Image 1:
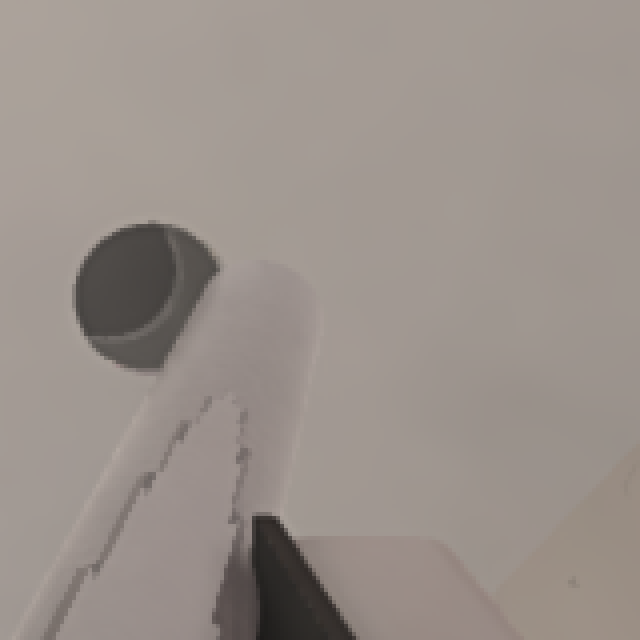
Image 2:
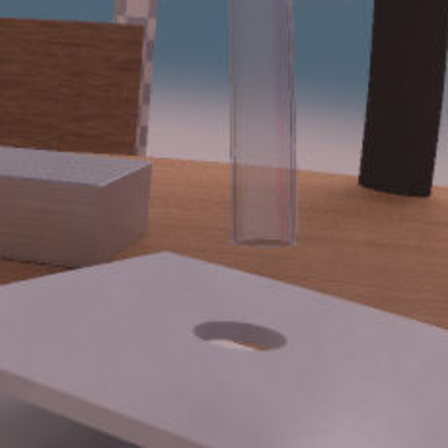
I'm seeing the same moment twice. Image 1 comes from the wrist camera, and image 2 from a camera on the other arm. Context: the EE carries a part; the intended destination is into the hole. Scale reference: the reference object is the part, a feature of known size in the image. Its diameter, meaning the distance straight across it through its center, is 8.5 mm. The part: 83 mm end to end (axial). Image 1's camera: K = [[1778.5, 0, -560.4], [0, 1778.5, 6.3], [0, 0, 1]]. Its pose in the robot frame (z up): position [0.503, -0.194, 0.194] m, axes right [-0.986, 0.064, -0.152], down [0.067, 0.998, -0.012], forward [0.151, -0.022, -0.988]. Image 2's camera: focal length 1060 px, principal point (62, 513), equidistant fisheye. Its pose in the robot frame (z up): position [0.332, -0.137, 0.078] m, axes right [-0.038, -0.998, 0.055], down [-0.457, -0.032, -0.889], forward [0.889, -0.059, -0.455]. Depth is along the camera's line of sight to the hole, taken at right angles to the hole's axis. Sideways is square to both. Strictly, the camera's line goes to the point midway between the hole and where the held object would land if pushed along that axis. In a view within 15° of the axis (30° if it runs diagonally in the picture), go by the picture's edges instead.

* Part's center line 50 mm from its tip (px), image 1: (189, 504)
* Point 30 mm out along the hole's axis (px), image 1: (261, 366)

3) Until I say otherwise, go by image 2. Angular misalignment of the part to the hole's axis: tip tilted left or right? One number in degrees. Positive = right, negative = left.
6.4

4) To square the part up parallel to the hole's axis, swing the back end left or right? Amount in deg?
Right, 6.4°

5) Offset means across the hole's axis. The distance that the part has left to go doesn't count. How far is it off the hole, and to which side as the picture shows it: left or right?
1.7 mm to the right
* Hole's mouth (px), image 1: (153, 299)

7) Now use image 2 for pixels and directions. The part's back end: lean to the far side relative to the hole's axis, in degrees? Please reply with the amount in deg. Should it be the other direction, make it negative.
19.1

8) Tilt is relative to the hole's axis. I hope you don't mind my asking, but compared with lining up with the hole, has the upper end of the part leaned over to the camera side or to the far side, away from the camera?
Far side
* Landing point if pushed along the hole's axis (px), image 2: (251, 346)
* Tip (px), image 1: (261, 315)

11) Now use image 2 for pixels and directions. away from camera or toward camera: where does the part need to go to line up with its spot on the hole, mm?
away from camera, 4.3 mm

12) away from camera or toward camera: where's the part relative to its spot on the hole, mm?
toward camera, 4.3 mm
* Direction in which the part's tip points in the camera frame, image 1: [0.48, -0.04, 0.88]
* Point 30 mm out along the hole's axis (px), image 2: (263, 115)
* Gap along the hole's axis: 14.0 mm
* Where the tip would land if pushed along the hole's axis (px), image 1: (210, 289)
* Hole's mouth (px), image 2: (239, 335)
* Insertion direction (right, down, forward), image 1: [0.15, 0.01, 0.99]
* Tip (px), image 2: (263, 242)

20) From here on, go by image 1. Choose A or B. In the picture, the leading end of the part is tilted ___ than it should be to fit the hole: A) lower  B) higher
B

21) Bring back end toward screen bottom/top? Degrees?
Toward screen top, 12.5°
